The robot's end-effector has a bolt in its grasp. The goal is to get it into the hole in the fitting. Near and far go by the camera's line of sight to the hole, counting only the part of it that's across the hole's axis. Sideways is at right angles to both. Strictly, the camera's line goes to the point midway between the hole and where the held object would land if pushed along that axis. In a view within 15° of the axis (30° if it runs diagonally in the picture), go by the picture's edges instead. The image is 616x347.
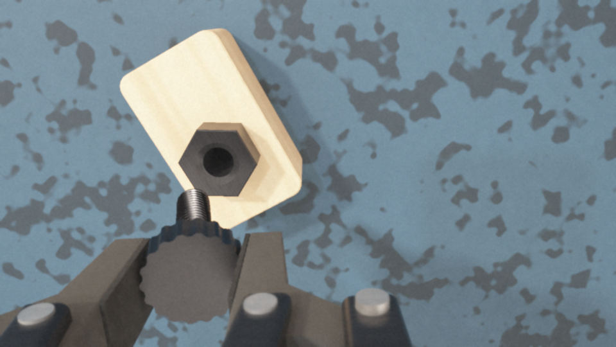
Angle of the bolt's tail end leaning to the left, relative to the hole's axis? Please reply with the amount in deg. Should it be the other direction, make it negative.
-13
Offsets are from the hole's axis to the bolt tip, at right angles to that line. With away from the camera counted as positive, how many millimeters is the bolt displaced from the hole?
3 mm
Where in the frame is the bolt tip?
(193,203)
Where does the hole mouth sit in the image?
(217,164)
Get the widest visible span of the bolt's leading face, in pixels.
33 px
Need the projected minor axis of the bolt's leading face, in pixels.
29 px
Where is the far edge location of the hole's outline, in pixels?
(209,176)
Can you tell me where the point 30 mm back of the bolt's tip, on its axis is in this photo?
(194,271)
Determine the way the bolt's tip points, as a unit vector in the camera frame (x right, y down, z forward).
[-0.21, -0.37, 0.91]
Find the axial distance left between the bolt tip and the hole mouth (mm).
24 mm
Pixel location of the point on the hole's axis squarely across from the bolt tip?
(200,192)
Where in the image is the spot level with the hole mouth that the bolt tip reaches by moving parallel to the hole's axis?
(211,173)
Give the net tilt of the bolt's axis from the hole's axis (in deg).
13 degrees
